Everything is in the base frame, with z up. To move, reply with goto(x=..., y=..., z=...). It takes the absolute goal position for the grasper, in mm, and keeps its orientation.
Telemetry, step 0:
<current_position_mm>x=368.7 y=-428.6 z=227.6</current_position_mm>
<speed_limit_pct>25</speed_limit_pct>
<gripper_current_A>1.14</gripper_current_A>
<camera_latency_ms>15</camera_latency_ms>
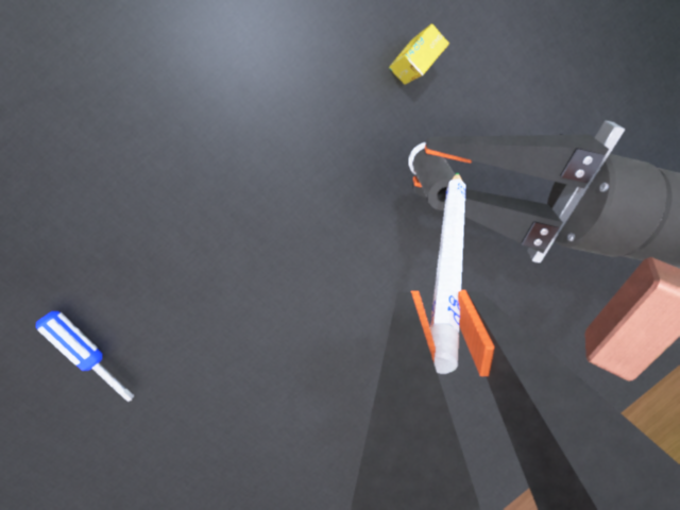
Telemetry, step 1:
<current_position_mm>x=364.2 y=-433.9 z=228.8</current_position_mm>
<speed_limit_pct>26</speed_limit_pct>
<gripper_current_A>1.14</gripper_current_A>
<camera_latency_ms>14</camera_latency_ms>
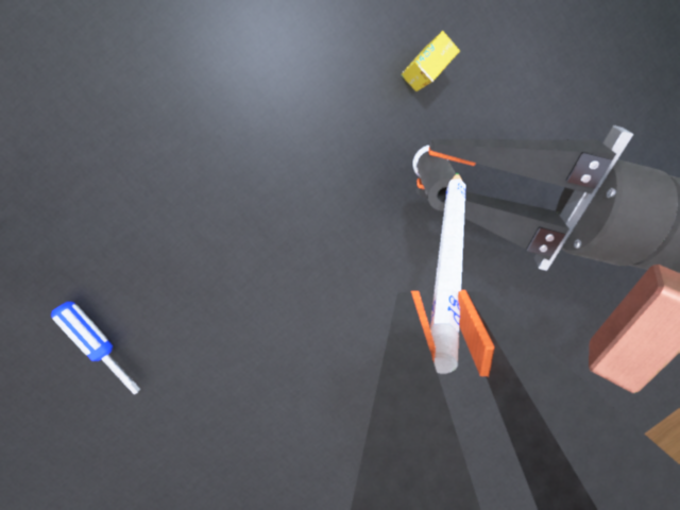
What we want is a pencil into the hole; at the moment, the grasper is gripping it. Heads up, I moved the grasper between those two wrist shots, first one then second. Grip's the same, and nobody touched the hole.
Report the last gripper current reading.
1.14 A
